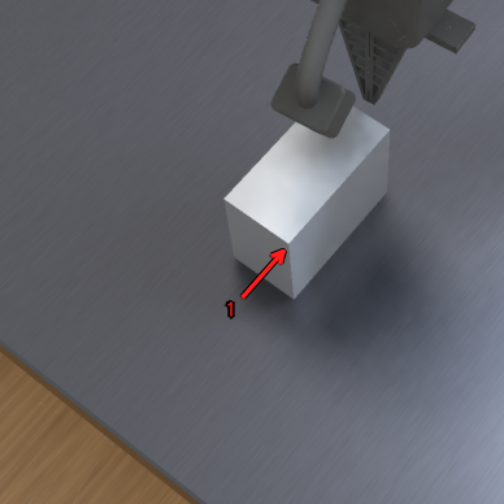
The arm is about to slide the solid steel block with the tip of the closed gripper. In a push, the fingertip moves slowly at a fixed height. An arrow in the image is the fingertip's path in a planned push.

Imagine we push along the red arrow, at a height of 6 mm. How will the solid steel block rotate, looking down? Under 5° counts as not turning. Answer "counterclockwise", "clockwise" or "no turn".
no turn
